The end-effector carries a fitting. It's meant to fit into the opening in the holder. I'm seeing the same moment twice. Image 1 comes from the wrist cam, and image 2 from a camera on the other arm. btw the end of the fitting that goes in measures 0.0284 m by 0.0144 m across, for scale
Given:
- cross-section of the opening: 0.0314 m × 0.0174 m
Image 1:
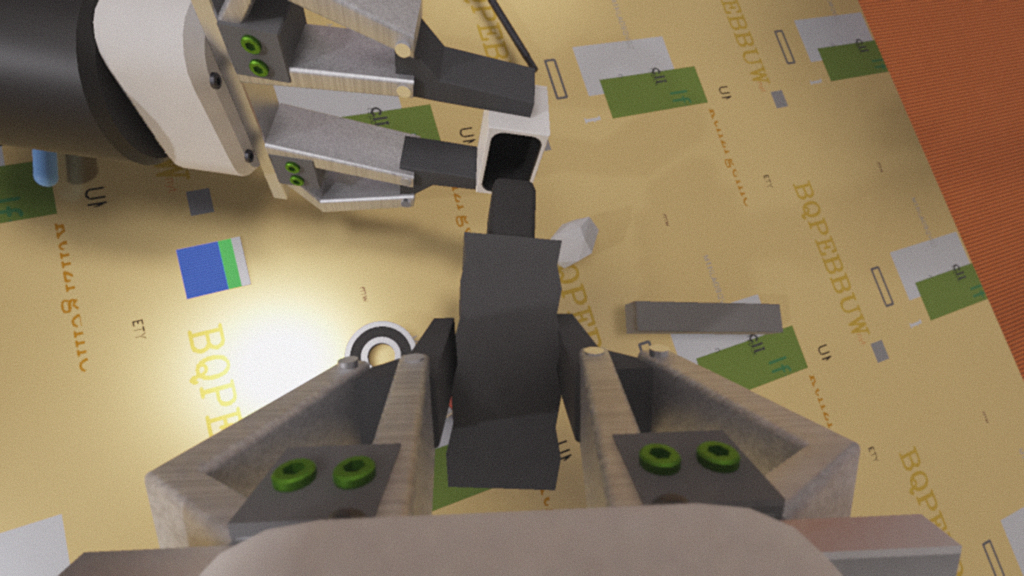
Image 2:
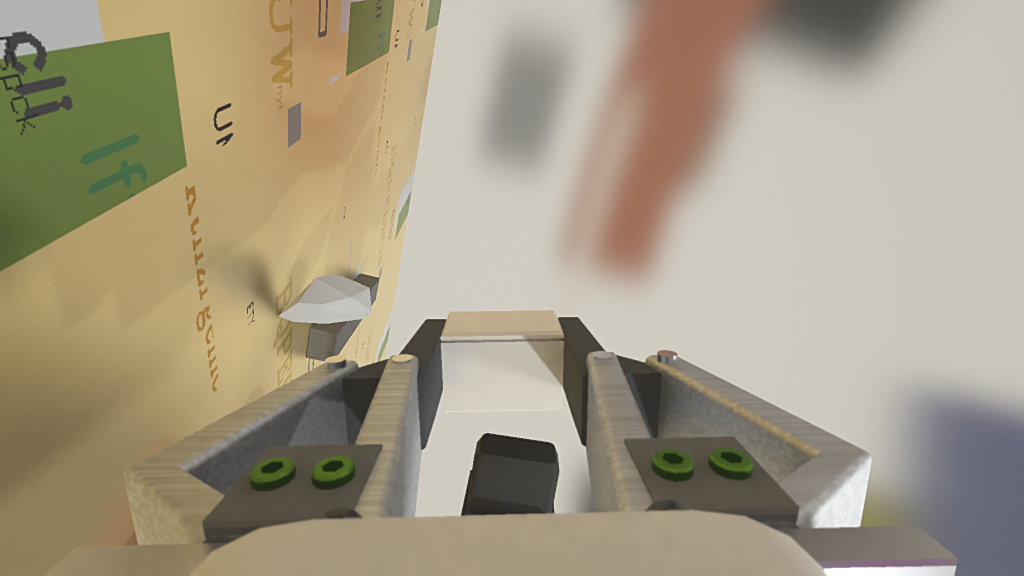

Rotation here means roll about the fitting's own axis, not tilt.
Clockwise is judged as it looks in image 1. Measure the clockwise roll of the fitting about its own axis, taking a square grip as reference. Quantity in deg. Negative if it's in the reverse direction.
6

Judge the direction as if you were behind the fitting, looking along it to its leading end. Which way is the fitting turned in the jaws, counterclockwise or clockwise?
clockwise

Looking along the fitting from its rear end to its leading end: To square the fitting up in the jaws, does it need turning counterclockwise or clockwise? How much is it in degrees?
counterclockwise, 6 deg
